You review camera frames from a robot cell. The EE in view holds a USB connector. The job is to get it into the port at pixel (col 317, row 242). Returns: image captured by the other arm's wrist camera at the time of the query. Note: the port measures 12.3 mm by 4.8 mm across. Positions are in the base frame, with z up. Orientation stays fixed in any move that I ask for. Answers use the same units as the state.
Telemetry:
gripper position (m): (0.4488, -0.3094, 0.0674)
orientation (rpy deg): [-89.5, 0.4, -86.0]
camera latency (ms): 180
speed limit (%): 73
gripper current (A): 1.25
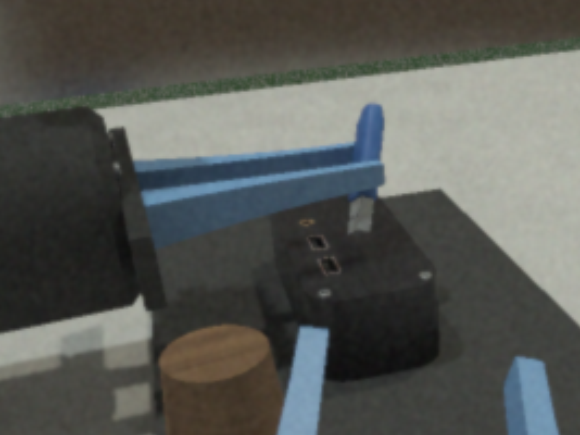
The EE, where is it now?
(0.4488, -0.3094, 0.0674)
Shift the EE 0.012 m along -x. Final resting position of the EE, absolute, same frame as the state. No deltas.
(0.4368, -0.3094, 0.0674)
